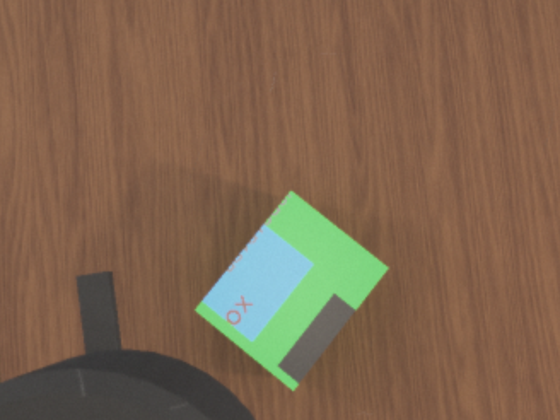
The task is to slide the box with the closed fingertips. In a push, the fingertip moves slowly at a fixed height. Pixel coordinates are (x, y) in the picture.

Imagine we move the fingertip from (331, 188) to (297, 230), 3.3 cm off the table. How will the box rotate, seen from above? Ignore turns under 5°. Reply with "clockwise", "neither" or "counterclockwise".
counterclockwise
